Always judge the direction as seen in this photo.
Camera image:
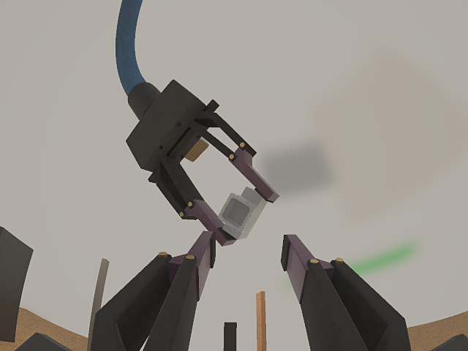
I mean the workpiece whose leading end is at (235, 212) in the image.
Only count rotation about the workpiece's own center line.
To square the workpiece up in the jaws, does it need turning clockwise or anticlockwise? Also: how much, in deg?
14 degrees clockwise
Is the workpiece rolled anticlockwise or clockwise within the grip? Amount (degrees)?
14 degrees anticlockwise
